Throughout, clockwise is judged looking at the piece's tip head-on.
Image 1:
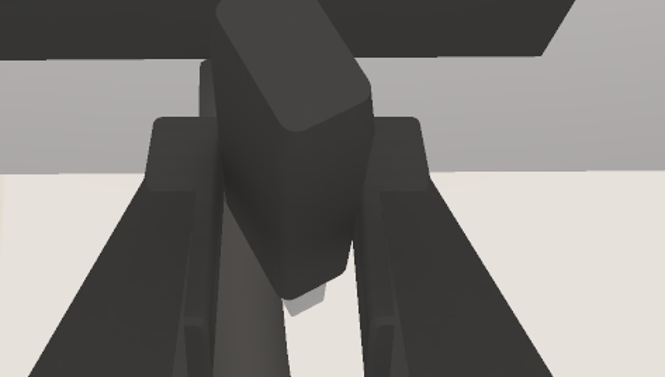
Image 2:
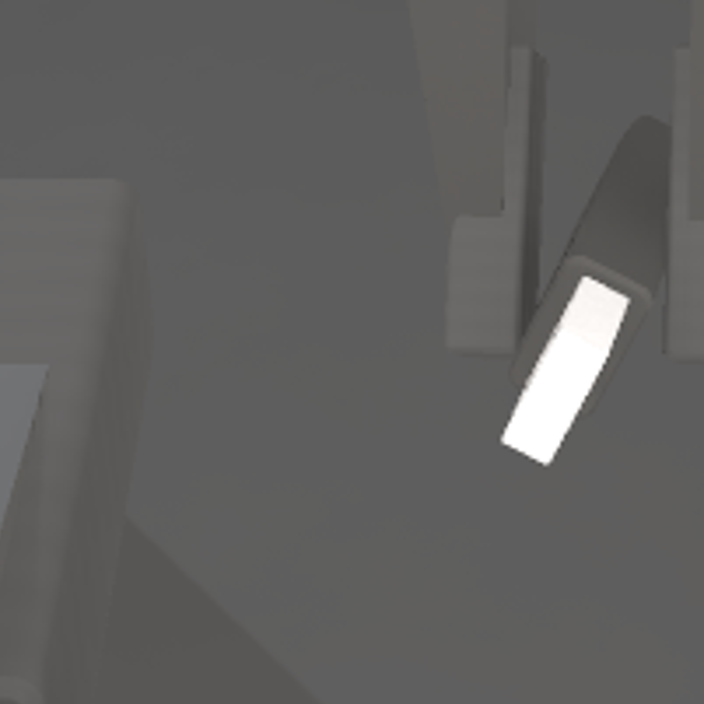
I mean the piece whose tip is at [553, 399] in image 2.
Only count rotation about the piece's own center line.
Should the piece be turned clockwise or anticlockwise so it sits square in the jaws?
Anticlockwise

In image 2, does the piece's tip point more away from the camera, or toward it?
Toward

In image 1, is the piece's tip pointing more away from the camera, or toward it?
Away

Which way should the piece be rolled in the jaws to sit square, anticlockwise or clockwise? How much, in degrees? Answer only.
Anticlockwise, 28.2 degrees
